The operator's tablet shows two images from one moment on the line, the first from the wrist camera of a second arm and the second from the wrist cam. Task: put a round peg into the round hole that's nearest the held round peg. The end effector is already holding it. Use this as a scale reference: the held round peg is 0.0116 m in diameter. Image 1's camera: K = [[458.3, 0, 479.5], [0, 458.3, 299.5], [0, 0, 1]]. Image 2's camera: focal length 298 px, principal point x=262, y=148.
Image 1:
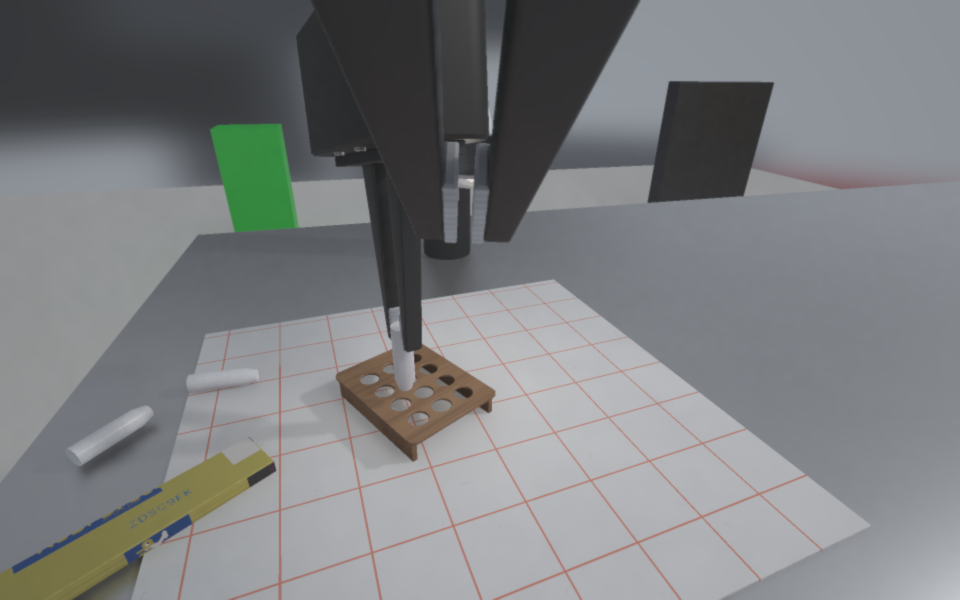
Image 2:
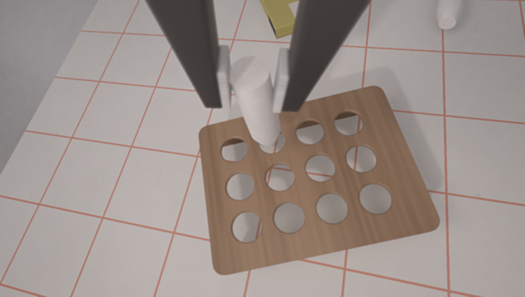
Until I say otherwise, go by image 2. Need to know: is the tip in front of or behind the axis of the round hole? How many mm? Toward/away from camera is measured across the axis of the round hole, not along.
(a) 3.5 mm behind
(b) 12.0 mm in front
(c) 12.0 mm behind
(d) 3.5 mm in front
d

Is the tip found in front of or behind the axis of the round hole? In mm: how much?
in front, 3.5 mm
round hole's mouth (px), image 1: x=400, y=403
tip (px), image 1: x=405, y=386
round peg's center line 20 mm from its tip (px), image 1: x=403, y=358
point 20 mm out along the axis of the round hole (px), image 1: x=398, y=376
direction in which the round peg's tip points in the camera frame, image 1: [-0.01, 0.89, 0.45]
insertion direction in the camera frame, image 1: [-0.01, 0.89, 0.45]
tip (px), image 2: x=267, y=137
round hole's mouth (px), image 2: x=271, y=140
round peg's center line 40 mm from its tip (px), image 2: x=249, y=75
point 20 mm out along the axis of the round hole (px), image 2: x=265, y=118
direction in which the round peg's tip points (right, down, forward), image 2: [0.14, 0.40, 0.91]
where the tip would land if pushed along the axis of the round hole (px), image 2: x=270, y=148
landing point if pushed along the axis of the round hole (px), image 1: x=406, y=401
